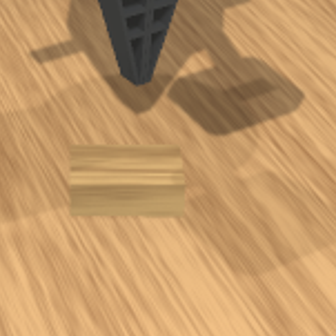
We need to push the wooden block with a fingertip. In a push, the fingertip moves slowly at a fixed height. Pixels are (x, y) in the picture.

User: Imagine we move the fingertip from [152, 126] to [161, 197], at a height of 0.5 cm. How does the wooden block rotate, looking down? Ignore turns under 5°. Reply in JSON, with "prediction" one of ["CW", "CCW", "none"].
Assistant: {"prediction": "CW"}
